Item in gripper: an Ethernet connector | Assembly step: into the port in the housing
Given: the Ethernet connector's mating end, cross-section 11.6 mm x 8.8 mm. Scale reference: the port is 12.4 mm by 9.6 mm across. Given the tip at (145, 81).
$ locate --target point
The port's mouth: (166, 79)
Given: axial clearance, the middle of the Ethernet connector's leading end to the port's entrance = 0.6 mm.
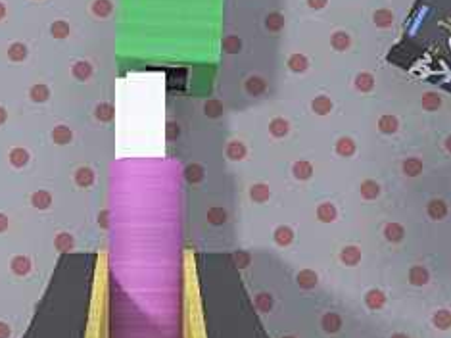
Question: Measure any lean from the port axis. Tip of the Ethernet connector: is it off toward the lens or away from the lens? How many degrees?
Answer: Toward the lens, 2.7°
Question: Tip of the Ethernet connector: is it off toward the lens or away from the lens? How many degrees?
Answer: Toward the lens, 2.7°
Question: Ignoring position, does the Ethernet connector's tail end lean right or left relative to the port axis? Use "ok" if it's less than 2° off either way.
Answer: Right
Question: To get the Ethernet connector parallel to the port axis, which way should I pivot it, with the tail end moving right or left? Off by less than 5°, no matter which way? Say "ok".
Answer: ok
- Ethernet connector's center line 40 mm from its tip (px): (145, 302)
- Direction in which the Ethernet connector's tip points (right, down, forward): [0.00, -1.00, 0.02]
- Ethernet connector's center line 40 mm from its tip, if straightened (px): (132, 302)
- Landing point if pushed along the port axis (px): (146, 78)
